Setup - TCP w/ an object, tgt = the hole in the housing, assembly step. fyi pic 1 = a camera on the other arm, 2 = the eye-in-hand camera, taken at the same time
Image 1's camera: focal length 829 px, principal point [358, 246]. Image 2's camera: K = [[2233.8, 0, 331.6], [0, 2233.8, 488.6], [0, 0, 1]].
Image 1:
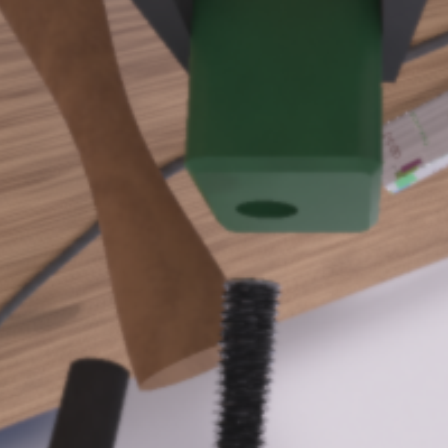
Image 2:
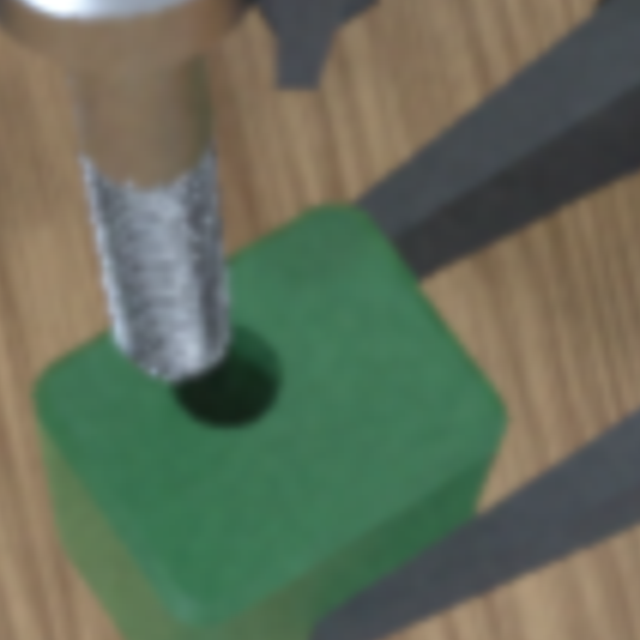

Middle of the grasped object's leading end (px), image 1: [252, 283]
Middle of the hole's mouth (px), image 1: [266, 209]
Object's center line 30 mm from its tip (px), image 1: [240, 436]
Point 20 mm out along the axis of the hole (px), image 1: [264, 309]
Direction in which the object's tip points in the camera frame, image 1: [0.05, -0.97, 0.23]
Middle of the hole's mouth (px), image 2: [225, 376]
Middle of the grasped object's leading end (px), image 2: [173, 327]
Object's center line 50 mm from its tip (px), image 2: [138, 70]
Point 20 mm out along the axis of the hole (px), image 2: [228, 302]
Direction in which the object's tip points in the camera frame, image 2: [-0.01, 0.35, 0.94]
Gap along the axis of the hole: 13.8 mm
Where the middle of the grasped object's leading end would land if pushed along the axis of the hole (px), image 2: [174, 377]
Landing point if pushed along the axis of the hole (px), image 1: [254, 216]
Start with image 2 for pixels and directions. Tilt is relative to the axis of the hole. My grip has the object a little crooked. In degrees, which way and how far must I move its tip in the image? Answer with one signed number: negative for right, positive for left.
3°
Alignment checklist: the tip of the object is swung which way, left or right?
right
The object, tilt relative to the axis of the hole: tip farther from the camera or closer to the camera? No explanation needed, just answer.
Closer
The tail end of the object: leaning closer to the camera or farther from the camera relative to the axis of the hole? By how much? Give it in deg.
Farther, 2 degrees
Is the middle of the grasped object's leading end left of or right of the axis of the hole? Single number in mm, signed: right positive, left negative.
-5.5
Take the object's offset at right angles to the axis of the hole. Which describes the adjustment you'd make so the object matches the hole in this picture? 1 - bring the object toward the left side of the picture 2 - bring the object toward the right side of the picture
2
